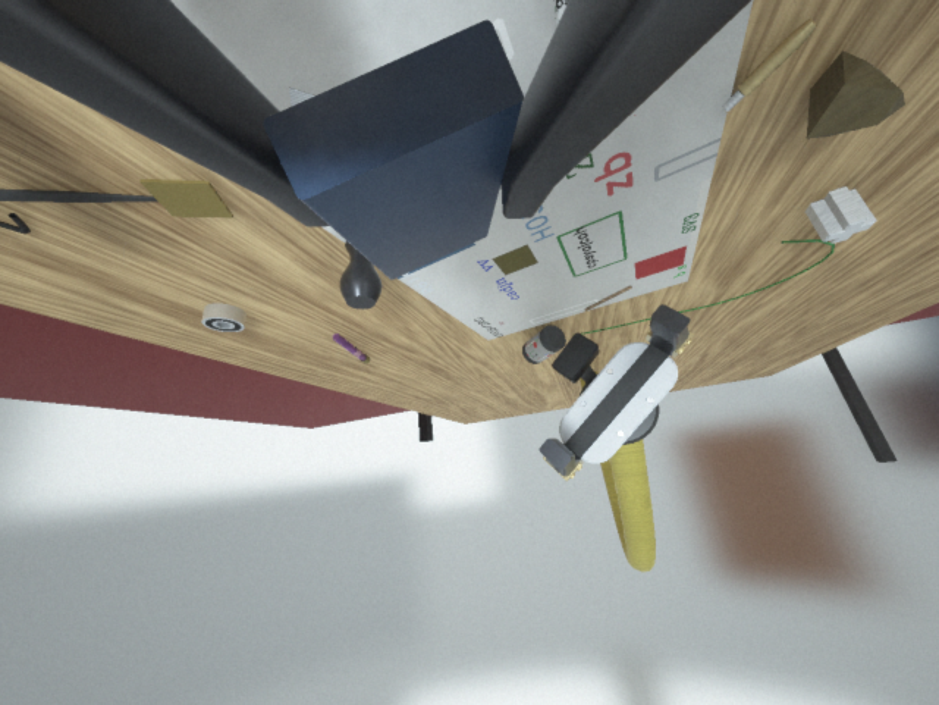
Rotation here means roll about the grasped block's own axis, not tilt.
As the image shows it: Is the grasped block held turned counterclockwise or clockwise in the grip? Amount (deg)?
Counterclockwise, 22°
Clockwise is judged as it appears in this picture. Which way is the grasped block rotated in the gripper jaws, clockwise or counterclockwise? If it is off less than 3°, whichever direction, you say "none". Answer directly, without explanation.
Counterclockwise
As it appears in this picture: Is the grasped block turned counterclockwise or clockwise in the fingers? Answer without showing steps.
Counterclockwise
